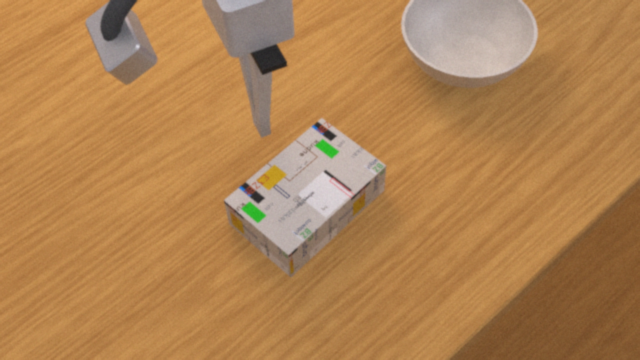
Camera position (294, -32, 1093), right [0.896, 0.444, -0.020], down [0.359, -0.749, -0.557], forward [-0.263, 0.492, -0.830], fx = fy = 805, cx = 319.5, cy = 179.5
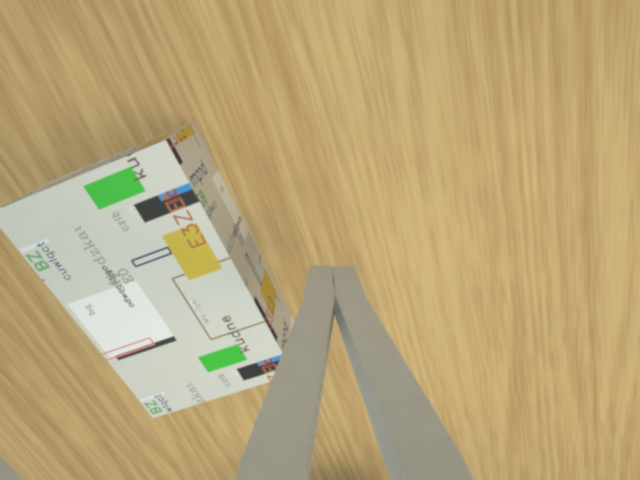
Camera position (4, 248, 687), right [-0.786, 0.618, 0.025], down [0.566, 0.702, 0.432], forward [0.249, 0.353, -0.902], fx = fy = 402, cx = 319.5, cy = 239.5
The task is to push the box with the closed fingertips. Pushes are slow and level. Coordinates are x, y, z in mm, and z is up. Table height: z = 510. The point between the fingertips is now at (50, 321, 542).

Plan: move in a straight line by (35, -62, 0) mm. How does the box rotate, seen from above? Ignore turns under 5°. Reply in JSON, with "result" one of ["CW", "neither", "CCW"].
{"result": "CCW"}
